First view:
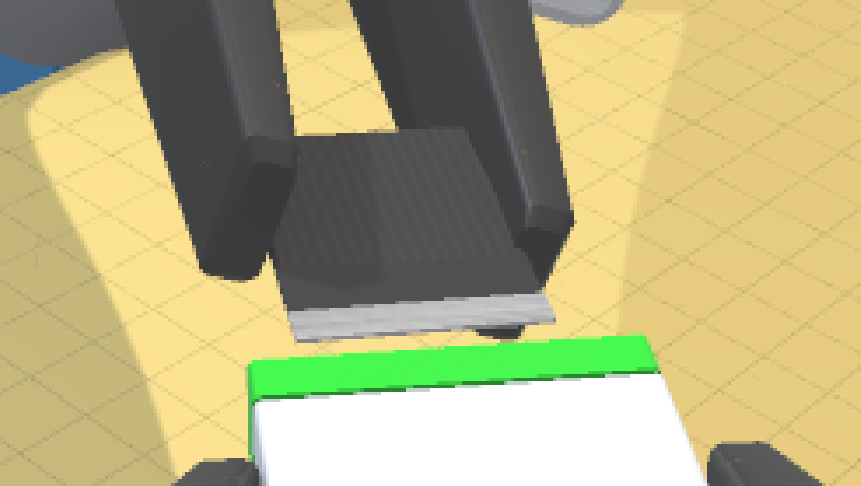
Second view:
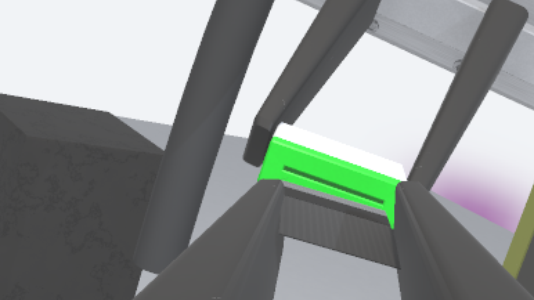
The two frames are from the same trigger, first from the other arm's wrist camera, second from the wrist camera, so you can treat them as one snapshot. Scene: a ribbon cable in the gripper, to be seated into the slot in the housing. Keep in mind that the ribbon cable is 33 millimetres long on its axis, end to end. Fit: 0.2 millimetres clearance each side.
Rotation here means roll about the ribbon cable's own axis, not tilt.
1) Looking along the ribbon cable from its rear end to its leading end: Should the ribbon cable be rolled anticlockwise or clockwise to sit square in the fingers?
Anticlockwise
